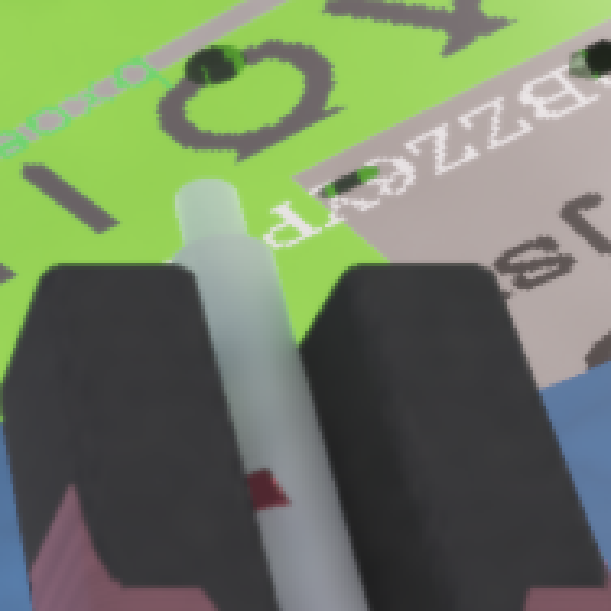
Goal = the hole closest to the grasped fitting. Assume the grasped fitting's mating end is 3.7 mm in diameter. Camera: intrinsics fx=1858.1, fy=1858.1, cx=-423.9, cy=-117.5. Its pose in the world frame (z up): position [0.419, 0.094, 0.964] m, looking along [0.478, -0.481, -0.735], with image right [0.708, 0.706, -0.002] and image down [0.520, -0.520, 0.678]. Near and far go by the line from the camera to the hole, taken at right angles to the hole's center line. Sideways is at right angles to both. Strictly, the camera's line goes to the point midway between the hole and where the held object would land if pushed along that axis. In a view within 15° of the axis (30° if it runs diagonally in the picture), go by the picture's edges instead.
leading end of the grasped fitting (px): (205, 196)
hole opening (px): (215, 65)
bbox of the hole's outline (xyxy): [183, 45, 246, 85]
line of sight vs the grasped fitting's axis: 53°
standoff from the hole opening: 9.0 mm
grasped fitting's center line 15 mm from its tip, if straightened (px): (273, 416)
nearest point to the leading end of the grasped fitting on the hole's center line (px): (252, 178)
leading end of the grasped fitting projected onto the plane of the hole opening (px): (170, 83)
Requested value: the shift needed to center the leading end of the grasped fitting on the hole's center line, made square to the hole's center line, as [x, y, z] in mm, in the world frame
[0.5, 3.0, 0.0]
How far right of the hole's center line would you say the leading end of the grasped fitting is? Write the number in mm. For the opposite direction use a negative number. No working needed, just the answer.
-2.9
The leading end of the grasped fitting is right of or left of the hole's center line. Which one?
left
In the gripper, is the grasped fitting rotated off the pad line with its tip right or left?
right
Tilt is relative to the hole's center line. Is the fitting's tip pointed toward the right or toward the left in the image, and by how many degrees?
Toward the right, 3°
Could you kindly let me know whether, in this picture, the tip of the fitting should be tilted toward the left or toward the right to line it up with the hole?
The tip should be tilted toward the left.
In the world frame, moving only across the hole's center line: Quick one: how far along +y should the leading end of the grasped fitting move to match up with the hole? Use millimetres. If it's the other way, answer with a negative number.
3.0
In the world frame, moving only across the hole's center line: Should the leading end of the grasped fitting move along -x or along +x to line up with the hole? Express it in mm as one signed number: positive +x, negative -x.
0.5
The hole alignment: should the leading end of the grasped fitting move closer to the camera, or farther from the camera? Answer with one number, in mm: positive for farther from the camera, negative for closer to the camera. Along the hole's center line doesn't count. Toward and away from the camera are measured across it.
-0.6
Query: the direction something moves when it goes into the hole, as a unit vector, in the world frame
[0.00, 0.00, -1.00]
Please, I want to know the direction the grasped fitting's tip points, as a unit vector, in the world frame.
[0.04, 0.04, -1.00]
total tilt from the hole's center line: 3°
